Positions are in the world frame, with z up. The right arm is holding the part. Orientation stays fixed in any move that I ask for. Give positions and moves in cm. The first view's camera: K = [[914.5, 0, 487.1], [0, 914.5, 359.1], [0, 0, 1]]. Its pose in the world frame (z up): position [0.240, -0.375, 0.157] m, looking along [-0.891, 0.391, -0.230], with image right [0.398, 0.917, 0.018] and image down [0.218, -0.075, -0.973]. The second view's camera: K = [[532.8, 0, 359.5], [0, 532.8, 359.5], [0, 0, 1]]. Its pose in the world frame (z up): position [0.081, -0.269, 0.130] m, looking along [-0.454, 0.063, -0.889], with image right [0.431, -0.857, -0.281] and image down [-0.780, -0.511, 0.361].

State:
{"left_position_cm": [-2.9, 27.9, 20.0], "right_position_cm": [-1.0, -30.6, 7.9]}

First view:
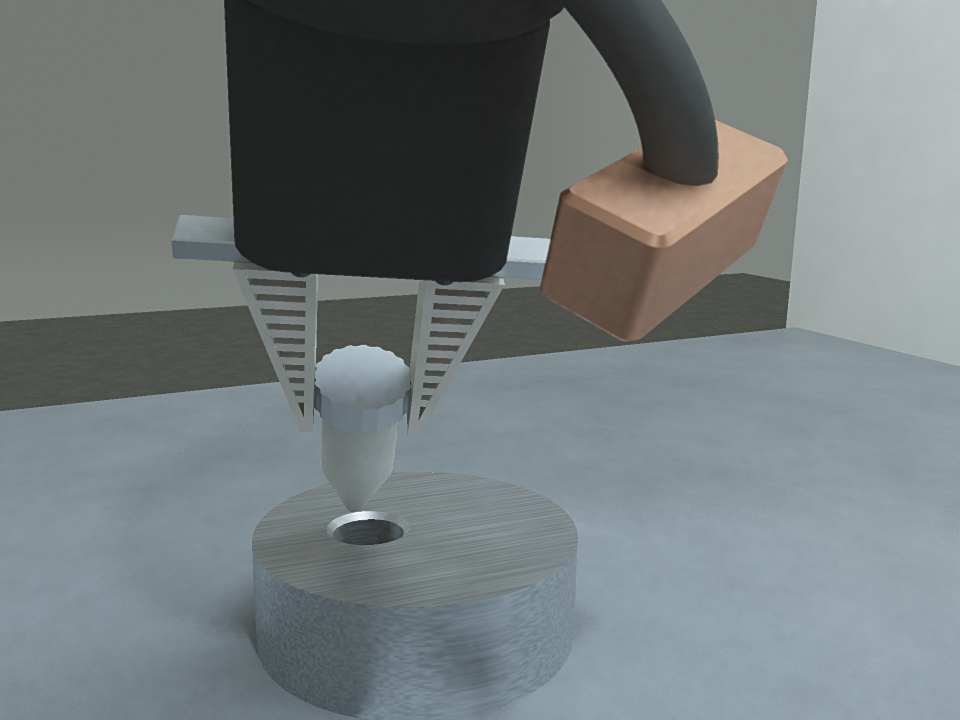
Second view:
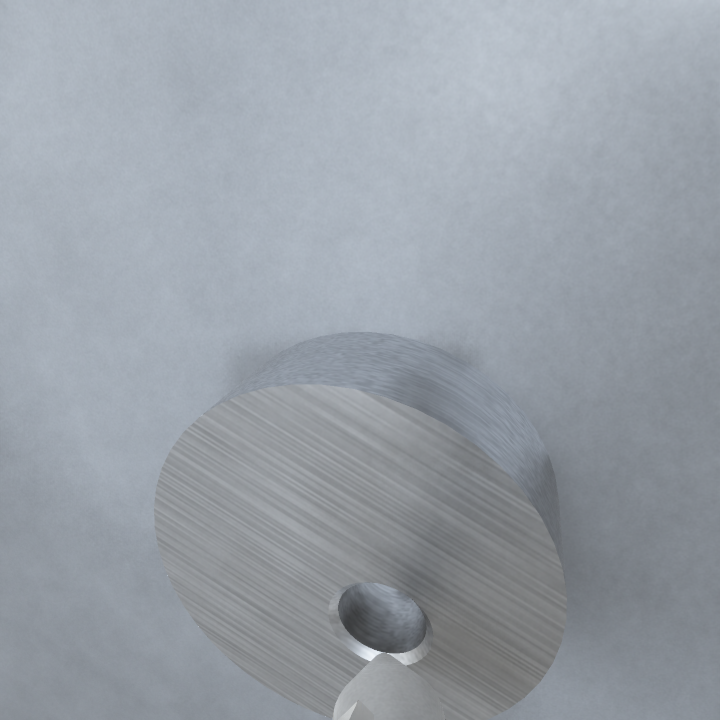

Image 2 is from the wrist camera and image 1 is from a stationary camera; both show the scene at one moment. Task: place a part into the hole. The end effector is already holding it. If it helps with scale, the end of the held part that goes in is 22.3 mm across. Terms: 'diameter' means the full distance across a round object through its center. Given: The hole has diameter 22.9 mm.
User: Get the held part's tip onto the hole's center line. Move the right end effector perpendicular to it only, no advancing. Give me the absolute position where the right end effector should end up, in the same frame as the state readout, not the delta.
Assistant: [-0.9, -30.2, 7.9]

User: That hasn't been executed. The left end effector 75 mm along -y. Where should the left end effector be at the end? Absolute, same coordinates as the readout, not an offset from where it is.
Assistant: [-2.9, 20.4, 20.0]
